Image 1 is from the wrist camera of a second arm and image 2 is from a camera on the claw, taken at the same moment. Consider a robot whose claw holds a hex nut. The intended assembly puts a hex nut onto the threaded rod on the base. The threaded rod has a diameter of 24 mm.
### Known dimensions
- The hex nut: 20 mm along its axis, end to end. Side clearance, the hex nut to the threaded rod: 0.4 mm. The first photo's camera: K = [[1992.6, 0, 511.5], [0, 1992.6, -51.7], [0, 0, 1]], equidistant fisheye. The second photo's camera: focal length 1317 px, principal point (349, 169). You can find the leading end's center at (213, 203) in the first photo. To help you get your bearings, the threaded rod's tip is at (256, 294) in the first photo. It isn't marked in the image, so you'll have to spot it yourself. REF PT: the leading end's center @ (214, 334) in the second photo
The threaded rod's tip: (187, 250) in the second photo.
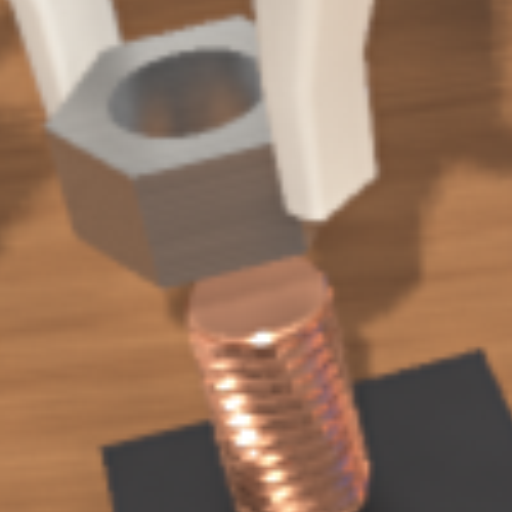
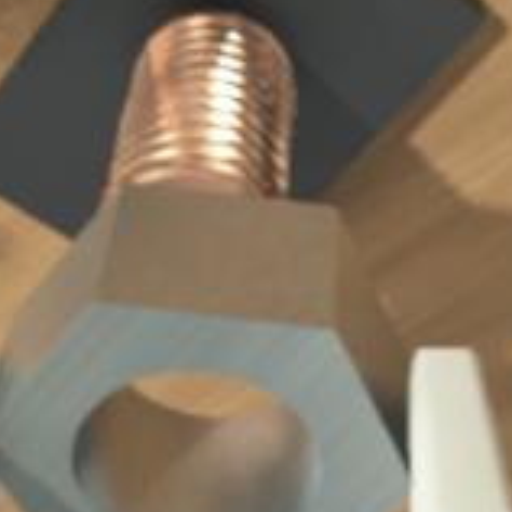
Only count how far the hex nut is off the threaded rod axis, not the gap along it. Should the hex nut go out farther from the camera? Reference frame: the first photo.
No
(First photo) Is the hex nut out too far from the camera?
Yes
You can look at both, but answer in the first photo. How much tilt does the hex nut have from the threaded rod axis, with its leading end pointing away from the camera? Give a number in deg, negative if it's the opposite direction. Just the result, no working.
0
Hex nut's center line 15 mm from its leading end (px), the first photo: (195, 122)
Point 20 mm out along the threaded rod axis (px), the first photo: (232, 191)
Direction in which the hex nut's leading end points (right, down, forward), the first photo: [0.11, 0.88, 0.47]
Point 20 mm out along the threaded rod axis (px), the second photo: (168, 357)
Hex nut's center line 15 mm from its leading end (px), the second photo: (201, 429)
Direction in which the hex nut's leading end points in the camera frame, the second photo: [0.00, -0.54, 0.84]
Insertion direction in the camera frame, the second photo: [0.00, -0.54, 0.84]
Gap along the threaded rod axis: 16 mm
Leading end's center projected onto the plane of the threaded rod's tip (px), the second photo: (225, 248)
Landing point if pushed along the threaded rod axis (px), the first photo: (233, 286)
